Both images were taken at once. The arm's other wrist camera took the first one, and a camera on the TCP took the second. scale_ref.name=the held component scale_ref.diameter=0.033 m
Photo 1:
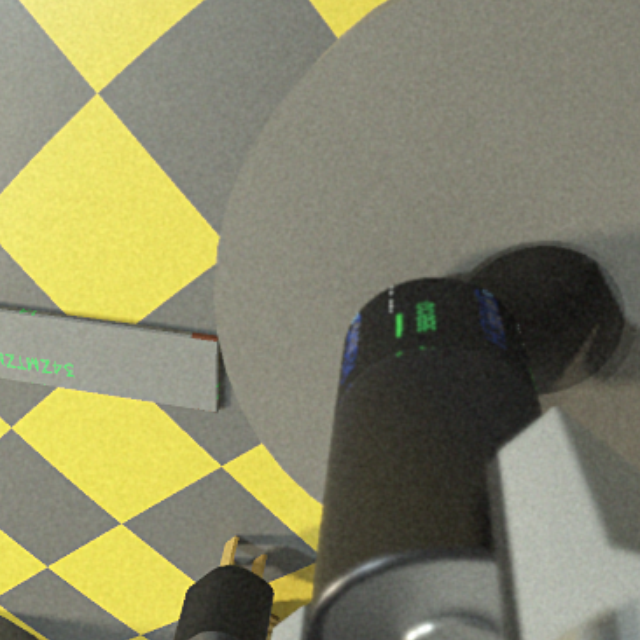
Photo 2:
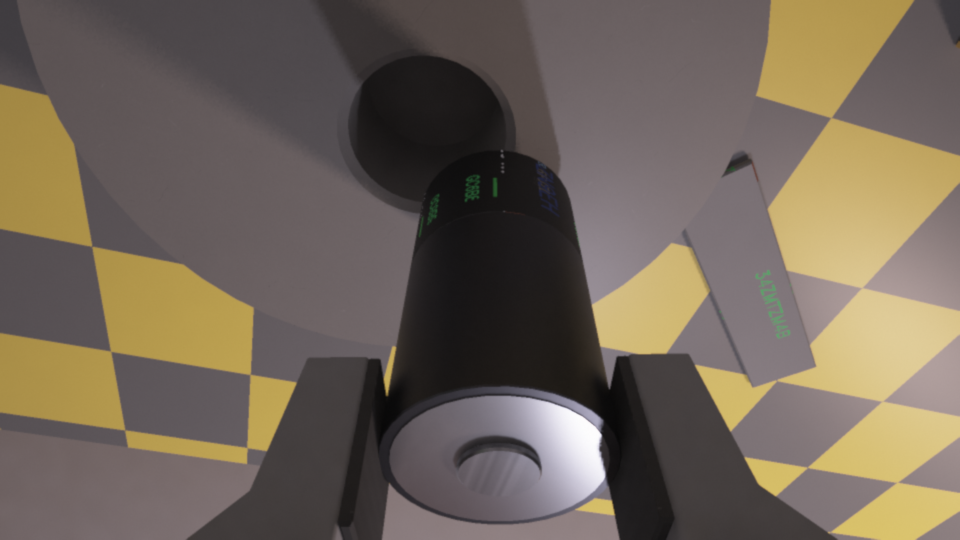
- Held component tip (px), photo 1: (433, 357)
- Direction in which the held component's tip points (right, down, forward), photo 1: [-0.03, -0.61, 0.79]
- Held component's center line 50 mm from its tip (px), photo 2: (498, 400)
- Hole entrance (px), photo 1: (542, 330)
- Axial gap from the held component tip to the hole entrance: 8 mm
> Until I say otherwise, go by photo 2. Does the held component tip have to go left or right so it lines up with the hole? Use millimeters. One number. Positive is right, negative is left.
-15
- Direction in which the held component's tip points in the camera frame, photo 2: [0.02, -0.62, 0.78]
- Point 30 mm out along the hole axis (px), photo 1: (568, 429)
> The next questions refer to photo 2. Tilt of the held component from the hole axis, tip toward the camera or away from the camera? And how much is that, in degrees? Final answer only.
0°
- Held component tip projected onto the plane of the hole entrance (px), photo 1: (433, 335)
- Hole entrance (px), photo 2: (427, 139)
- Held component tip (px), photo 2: (496, 217)
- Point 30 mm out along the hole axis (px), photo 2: (416, 217)
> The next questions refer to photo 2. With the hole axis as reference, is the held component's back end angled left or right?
Left
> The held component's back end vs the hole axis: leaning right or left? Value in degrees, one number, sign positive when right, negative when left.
-2
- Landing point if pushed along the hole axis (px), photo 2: (495, 199)
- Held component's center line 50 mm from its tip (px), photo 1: (446, 571)
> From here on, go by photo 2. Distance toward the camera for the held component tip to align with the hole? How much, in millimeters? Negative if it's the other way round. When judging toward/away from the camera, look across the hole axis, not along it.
14
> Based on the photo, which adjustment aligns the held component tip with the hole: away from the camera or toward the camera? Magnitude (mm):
Toward, 14 mm
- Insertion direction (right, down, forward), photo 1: [-0.01, -0.62, 0.78]
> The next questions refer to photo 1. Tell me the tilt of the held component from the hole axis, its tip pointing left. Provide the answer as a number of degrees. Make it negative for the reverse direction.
1
